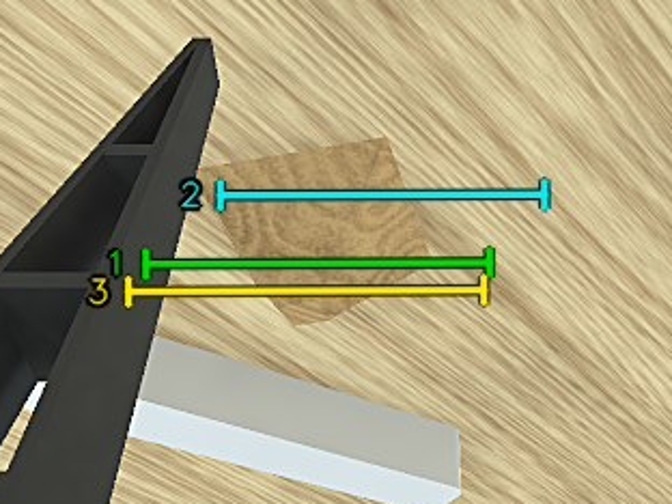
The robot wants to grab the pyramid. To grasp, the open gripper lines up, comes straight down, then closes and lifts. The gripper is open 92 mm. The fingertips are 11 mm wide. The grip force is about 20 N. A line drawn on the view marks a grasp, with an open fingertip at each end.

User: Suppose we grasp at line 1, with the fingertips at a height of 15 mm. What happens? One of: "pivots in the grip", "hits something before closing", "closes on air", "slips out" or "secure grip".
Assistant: slips out
